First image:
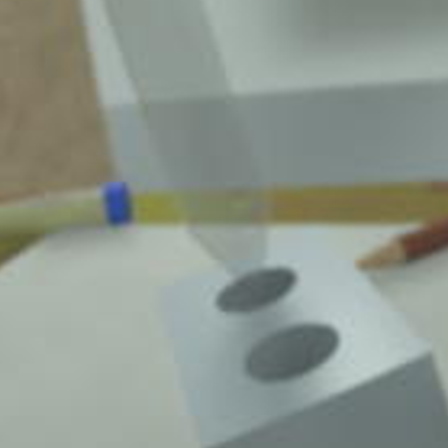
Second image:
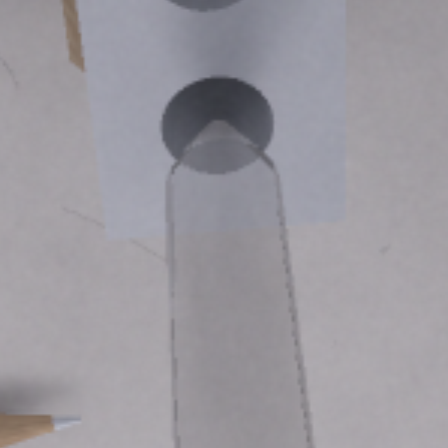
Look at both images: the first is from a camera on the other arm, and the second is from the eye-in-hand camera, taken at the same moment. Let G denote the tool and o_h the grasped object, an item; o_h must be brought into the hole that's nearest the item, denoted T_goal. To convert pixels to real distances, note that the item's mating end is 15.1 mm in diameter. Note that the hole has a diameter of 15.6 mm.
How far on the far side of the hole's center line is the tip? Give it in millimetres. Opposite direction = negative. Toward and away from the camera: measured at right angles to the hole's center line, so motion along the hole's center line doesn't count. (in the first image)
0.0
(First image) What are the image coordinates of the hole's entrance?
[256, 289]
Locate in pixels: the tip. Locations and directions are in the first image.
[253, 282]
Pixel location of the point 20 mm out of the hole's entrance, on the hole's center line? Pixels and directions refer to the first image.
[218, 188]
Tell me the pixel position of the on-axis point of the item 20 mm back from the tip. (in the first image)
[215, 181]
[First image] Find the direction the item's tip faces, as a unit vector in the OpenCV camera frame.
[0.27, 0.90, 0.33]
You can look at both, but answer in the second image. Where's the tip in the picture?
[218, 132]
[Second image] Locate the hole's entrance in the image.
[217, 126]
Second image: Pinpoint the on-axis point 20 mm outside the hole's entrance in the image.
[224, 210]
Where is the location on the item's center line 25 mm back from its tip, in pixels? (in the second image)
[226, 240]
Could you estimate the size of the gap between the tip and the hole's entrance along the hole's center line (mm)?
1.4
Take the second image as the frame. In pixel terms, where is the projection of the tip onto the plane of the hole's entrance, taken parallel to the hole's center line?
[217, 126]
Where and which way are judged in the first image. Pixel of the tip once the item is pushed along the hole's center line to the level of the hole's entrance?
[256, 289]
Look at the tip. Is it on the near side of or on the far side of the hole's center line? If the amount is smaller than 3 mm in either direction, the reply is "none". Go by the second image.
none
